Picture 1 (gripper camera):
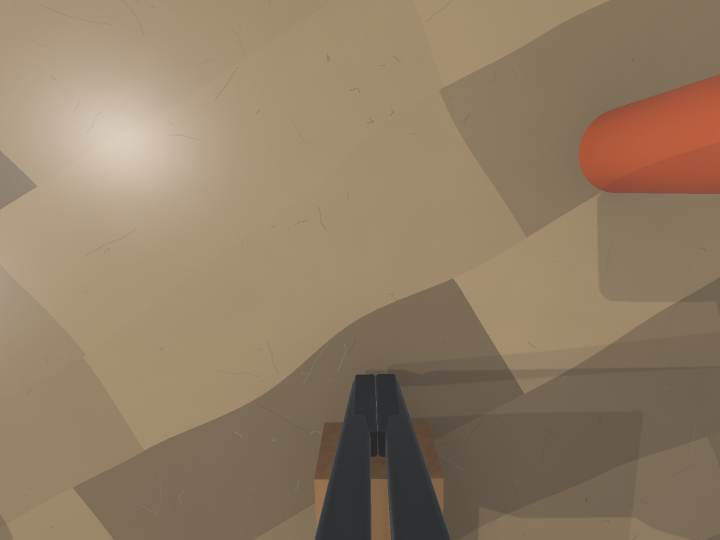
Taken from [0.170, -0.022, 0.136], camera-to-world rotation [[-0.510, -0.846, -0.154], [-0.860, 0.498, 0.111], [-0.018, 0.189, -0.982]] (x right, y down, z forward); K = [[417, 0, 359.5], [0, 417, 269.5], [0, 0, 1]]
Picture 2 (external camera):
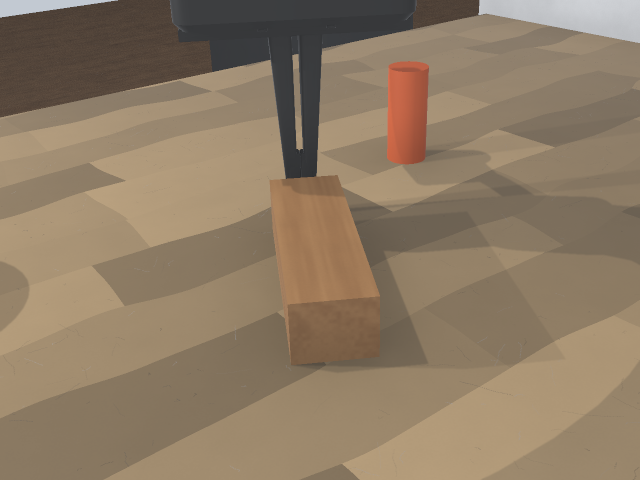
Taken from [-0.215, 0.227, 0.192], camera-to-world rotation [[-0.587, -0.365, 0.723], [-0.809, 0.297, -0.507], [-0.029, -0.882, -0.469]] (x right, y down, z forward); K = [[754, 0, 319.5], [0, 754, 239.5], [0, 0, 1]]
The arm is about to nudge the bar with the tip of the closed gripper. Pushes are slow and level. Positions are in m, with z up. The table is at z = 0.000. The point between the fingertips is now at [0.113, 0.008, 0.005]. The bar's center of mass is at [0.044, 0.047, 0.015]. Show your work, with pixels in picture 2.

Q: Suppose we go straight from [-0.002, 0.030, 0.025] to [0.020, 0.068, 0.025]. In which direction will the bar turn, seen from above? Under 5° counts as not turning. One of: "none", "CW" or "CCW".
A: Center of mass: [317, 257]
Path: [407, 263] to [309, 272]
Looking along the push, its line passes 0.031 m left of the center of mass.
Pushing on the left turns it clockwise.
Answer: CW
